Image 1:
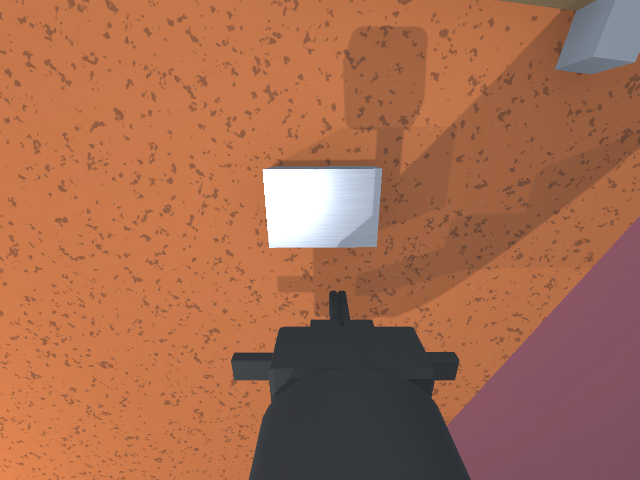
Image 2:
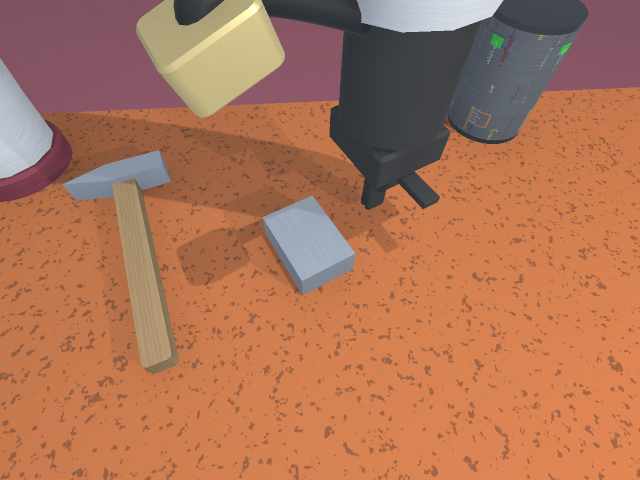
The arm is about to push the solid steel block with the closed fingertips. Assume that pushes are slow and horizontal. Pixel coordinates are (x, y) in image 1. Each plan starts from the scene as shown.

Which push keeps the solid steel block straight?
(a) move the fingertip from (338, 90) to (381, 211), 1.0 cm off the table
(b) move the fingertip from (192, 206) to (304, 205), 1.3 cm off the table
(b)

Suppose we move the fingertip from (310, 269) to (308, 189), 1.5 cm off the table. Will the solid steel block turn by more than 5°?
Yes

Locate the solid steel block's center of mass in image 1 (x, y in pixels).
(322, 205)

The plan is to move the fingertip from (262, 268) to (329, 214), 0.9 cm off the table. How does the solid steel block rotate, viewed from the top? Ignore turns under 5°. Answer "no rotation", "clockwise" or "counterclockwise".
no rotation

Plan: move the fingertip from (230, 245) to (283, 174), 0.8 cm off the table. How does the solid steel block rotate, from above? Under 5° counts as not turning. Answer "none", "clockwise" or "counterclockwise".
clockwise

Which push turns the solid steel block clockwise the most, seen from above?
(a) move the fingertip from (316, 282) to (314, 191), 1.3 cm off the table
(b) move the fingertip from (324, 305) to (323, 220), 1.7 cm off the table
(a)

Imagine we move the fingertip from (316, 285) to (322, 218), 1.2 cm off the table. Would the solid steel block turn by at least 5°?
No

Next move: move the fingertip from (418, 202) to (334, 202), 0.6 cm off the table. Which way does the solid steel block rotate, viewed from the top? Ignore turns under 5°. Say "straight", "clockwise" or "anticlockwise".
straight

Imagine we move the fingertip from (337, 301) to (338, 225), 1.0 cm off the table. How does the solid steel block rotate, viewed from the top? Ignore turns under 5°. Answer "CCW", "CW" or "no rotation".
CCW

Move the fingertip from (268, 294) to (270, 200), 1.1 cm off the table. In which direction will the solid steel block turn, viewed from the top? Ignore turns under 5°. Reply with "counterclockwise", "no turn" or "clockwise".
clockwise

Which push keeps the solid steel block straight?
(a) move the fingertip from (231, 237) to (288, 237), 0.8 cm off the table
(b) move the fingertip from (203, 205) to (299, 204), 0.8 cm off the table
(b)
